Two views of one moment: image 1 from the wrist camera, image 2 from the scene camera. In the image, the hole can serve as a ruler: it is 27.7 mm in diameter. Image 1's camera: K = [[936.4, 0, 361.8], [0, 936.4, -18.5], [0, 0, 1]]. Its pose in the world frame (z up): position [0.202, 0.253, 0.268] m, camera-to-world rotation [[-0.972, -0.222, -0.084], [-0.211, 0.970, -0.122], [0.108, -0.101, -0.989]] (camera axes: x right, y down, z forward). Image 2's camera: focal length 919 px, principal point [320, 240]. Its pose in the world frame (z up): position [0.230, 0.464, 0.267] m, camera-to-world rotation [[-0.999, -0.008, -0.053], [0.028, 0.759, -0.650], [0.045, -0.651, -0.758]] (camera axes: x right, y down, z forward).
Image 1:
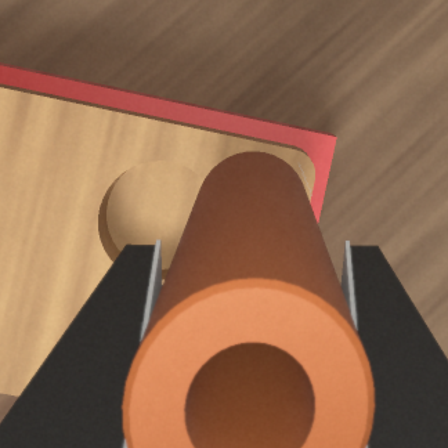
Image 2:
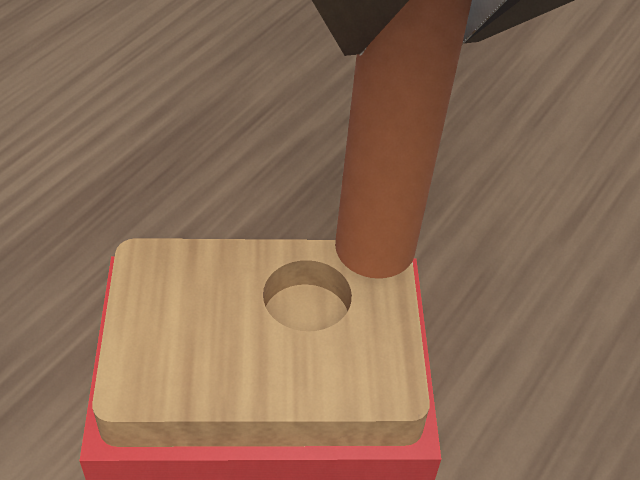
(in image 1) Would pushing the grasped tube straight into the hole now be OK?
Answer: No. Move the grasped tube 22 mm left and 4 mm toward the bottom of the picture. Then push it straight in.
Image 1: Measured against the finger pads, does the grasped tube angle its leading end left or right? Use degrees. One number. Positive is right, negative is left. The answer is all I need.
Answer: 0
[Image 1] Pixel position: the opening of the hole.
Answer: [157, 220]
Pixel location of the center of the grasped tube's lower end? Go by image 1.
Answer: [252, 207]
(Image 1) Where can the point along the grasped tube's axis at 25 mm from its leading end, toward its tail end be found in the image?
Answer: [252, 228]
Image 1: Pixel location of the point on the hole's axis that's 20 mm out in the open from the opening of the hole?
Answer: [147, 234]
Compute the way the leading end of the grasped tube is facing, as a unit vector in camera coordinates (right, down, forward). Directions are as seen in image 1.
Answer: [-0.11, 0.07, 0.99]
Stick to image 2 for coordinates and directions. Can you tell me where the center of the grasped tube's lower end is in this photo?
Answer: [375, 246]
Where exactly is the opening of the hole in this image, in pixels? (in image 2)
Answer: [307, 294]
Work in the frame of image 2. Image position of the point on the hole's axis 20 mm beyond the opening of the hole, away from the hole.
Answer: [309, 253]
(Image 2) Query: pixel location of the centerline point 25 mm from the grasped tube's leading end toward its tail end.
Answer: [384, 191]
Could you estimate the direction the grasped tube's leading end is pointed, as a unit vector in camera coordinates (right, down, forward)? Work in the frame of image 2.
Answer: [-0.06, 0.63, 0.77]
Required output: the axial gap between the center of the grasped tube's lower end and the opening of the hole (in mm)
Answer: 13
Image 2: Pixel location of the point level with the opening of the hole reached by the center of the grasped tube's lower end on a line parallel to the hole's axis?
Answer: [371, 272]
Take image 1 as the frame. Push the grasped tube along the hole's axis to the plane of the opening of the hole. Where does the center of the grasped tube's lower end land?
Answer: [252, 199]
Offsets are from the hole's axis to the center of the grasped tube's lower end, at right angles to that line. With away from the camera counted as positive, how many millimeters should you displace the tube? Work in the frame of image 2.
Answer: -11 mm
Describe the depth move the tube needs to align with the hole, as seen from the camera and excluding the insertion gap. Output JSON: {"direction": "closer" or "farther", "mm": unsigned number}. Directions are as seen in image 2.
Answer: {"direction": "closer", "mm": 11}
